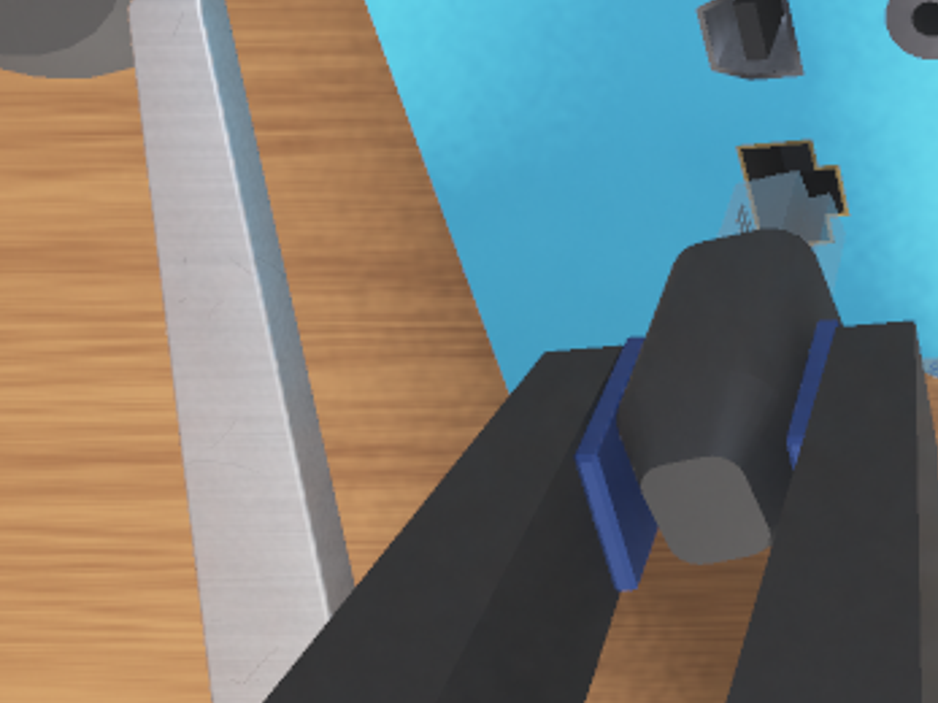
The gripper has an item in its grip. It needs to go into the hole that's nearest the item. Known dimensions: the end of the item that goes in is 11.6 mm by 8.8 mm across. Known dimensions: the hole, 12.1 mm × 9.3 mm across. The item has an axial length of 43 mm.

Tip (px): (786, 224)
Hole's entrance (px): (786, 195)
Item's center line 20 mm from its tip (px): (754, 339)
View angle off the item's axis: 33°
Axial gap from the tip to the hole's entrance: 7.4 mm
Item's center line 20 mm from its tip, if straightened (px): (753, 343)
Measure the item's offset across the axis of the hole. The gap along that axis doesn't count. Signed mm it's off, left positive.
-0.8 mm
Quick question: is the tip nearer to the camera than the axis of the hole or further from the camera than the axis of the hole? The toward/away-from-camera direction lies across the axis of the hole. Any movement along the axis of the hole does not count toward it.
Nearer
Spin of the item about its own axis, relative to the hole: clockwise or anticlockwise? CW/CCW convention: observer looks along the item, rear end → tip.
Anticlockwise
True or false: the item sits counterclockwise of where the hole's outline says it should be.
True.
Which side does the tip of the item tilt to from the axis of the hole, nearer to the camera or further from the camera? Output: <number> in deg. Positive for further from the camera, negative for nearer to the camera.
1
